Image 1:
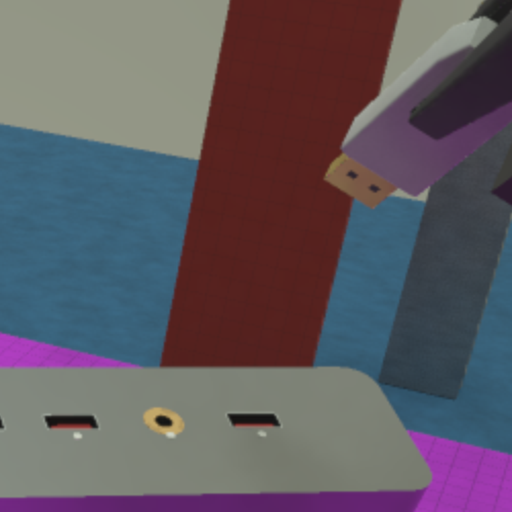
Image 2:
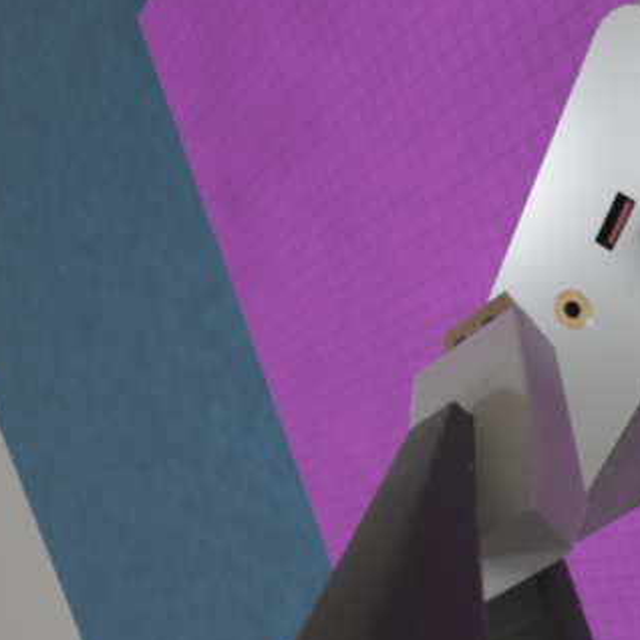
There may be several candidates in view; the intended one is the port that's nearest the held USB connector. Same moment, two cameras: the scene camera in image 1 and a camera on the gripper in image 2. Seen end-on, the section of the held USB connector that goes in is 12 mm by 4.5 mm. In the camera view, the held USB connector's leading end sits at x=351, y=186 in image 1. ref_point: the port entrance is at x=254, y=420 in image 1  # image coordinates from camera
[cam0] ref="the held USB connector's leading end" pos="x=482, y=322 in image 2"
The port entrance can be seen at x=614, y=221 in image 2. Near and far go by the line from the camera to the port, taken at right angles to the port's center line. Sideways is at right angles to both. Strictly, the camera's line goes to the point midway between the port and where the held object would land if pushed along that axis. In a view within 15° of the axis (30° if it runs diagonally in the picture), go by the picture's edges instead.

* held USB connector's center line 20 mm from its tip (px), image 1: x=408, y=137
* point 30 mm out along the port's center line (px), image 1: x=296, y=318
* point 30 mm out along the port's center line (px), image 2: x=562, y=249
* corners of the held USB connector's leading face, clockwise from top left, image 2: x=441, y=334, x=505, y=288, x=523, y=311, x=461, y=355
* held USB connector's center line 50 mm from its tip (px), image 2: x=496, y=562
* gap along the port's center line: 66.1 mm
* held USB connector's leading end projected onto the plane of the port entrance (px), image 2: x=623, y=239
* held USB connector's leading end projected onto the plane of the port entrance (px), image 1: x=250, y=430

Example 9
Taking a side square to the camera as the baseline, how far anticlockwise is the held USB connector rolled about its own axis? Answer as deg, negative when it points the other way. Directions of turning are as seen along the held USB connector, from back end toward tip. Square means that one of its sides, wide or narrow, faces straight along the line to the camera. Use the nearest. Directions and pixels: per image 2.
+35.5

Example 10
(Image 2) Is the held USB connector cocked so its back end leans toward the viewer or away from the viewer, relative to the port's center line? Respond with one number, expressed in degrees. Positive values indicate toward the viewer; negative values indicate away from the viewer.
+20.4

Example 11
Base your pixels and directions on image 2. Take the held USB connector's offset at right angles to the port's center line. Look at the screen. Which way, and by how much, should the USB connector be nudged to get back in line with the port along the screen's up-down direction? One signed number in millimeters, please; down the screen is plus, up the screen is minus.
-4.1 mm

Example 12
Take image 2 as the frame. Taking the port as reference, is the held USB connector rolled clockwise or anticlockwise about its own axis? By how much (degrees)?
clockwise, 31.4 degrees

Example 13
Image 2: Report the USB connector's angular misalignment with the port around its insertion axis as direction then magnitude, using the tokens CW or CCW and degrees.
CW 31.4
